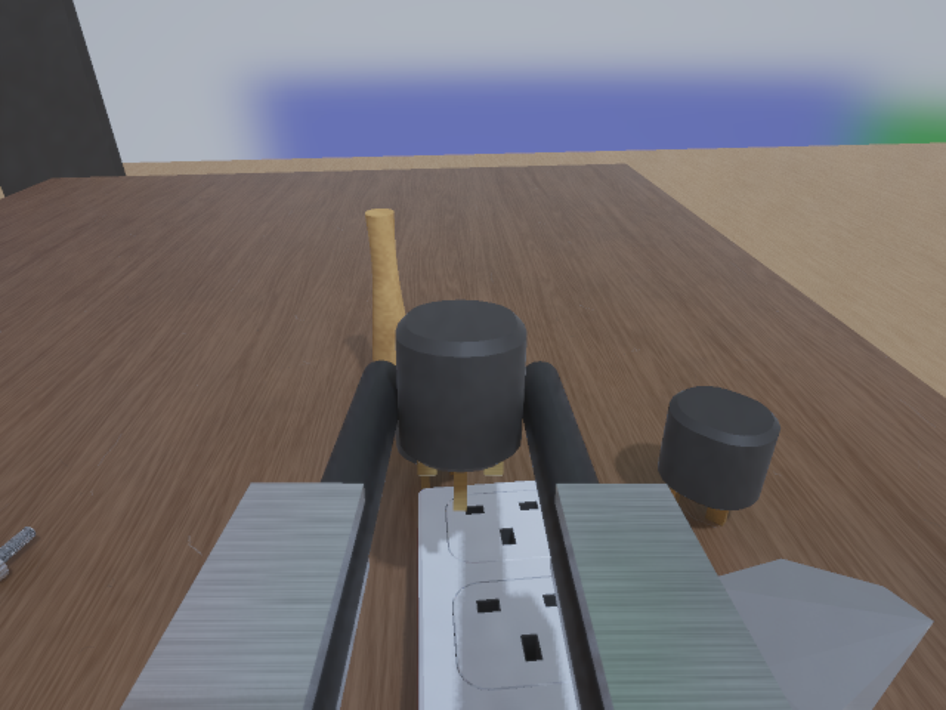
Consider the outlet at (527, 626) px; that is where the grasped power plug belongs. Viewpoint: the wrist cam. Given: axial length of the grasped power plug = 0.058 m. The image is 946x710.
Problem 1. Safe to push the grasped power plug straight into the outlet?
No. Tilt the grasped power plug's rear end 2 degrees to the left, pivoting on its tip. Twist it 4 degrees anticlockwise, as seen from its rear end. Move the grasped power plug 20.6 mm to the right and 20.7 mm toward the viewer. Then guide it straight in.
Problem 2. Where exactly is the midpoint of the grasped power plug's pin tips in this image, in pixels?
(460, 489)
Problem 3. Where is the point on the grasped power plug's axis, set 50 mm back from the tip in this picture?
(461, 343)
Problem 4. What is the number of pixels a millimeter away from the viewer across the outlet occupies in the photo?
2.7
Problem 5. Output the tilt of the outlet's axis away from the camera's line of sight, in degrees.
42 degrees
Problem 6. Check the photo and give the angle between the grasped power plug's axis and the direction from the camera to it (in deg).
55 degrees
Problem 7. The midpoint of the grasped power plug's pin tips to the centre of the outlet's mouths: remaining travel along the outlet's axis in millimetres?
36.4 mm
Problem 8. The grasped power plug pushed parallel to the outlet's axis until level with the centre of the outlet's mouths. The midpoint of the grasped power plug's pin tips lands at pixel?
(463, 577)
